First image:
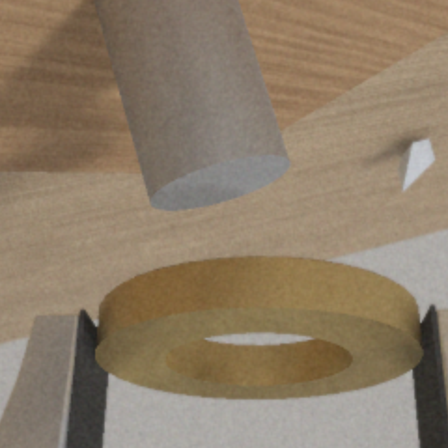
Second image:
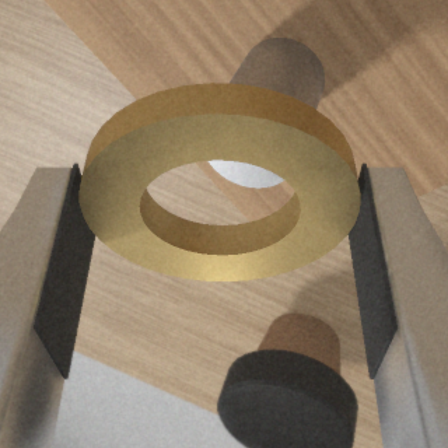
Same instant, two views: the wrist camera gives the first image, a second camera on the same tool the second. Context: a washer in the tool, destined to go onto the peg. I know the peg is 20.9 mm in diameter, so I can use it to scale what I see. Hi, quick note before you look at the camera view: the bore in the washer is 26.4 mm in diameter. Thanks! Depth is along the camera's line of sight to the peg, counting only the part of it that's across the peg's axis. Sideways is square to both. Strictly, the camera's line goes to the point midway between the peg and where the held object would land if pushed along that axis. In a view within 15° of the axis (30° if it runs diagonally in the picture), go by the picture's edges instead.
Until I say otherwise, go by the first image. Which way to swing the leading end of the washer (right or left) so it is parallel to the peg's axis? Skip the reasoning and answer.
left
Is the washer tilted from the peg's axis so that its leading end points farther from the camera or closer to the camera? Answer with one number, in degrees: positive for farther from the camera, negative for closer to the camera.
15
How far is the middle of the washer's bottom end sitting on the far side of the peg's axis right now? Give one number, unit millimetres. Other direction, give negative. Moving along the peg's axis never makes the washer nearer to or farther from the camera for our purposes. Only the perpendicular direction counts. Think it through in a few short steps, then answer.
The first image: leading end at (258, 317), peg at (221, 184)
The second image: leading end at (221, 181), peg at (248, 146)
Let g be the gap along the axis, d the offset away from the first image's camera, and s the offset to the right in the first image
s ≈ -0.3 mm
In the first image it looks 20.1 mm out along the axis: 0.97 g + 0.26 d = 20.1
In the second image it looks 7.5 mm out along the axis: 0.59 g - 0.75 d + 0.29 s = 7.5
Solving: g = 19.4 mm, d = 5.1 mm
So: 5.1
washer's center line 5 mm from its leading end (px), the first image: (259, 351)
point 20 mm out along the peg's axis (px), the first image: (261, 318)
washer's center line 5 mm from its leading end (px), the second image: (220, 205)
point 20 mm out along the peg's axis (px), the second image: (219, 207)
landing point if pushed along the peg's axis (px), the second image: (250, 124)
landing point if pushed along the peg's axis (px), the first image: (221, 193)
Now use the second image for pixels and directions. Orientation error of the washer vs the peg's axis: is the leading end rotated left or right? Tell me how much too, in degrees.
left, 20°
